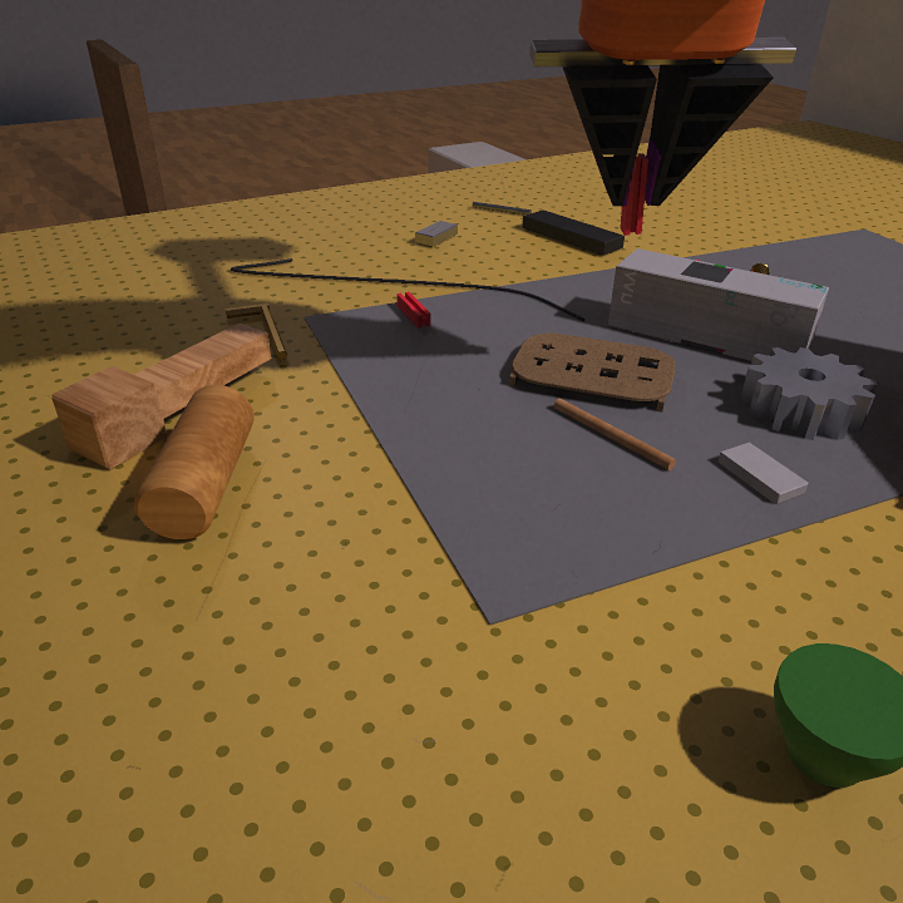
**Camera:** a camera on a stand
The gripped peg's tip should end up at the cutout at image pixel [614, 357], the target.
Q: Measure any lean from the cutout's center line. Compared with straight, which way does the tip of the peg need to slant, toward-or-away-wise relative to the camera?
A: Toward the camera
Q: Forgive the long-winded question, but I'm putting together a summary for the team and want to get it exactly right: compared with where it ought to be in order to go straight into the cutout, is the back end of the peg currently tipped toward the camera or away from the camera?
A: Toward
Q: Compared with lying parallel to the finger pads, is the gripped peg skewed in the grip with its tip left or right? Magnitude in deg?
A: right, 4 degrees
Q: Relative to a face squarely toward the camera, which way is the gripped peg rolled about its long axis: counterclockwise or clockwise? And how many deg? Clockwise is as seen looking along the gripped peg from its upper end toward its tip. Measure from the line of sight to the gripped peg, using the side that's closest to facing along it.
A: Can't tell exactly from this view: probably between 1 degree clockwise and 33 degrees counterclockwise. I'd look again from closer, or from another side.
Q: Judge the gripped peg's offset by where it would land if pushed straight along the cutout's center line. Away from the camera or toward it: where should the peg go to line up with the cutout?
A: Away from it
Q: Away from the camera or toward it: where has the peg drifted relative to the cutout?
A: Toward it
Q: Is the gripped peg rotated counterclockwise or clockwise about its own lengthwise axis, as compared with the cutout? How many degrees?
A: Can't tell exactly from this view: probably between 6 degrees clockwise and 28 degrees counterclockwise. A closer look or another angle would help.
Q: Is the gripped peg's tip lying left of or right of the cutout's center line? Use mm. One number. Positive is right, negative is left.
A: -1
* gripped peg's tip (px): (630, 231)
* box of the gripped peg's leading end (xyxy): [620, 226, 641, 235]
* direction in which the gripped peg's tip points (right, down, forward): [0.07, 0.77, 0.64]
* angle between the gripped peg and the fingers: 8 degrees
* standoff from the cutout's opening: 69 mm
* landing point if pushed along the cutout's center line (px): (611, 363)
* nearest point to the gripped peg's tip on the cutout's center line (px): (633, 226)
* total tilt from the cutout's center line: 7 degrees
